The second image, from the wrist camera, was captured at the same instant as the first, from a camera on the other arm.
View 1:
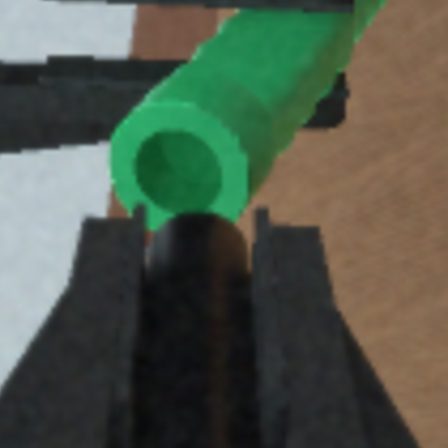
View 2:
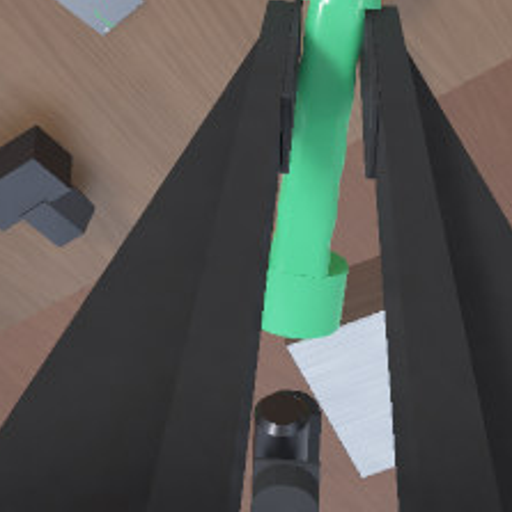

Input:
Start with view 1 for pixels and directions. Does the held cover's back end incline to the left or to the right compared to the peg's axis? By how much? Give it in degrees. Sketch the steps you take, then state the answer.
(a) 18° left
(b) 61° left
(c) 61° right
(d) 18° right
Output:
Leading end at (178, 172)
50 mm back along its center line: (291, 37)
If it were straight, that would be at (183, 62)
The difference has a component of 106.5 px to the right
At about 7.02 px/mm, that's 106.5 / 7.02 = 15.2 mm
Its back end leans asin(15.2 / 50) = 18° that way, so its leading end points to the left
Answer: d
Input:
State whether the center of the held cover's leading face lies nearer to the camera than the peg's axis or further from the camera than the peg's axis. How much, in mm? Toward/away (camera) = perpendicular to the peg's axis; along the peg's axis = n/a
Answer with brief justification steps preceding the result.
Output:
View 1: leading end at (178, 172), peg at (198, 254)
View 2: leading end at (290, 317), peg at (281, 408)
Let g be the gap along the axis, d the offset away from view 1's camera, and s the offset to the right in view 1
s ≈ -2.5 mm
In view 1 it looks 9.4 mm out along the axis: 0.36 g - 0.93 d - 0.02 s = 9.4
In view 2 it looks 14.7 mm out along the axis: 0.71 g + 0.03 d + 0.7 s = 14.7
Solving: g = 23.2 mm, d = -1.1 mm
Answer: Nearer, 1.1 mm
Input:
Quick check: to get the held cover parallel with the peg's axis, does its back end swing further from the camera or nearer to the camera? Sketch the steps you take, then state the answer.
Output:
Leading end at (178, 172)
50 mm back along its center line: (291, 37)
If it were straight, that would be at (183, 62)
The difference has a component of 32.0 px nearer to the camera
At about 6.79 px/mm, that's 32.0 / 6.79 = 4.7 mm
Its back end leans asin(4.7 / 50) = 5° that way, so its leading end points further from the camera
Answer: Further
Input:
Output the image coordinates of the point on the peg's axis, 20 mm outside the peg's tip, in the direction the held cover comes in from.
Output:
(199, 190)
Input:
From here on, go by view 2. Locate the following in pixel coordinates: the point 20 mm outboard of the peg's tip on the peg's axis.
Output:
(285, 321)
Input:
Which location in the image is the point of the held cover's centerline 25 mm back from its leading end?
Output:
(310, 179)
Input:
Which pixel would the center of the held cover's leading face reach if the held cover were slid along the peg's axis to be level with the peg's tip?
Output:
(286, 419)
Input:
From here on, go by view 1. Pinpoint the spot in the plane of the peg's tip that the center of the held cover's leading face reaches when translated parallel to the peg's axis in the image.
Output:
(174, 244)
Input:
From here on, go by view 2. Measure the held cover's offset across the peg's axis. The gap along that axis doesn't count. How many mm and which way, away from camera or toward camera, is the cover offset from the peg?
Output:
2.5 mm toward the camera.
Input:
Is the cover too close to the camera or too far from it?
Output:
Too close
